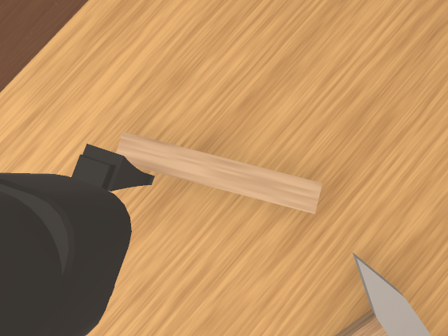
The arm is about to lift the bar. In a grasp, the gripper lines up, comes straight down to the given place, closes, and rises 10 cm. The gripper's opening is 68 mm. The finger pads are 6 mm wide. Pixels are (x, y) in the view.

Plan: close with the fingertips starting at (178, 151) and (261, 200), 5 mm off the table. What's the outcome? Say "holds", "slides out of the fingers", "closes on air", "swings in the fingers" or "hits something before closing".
hits something before closing
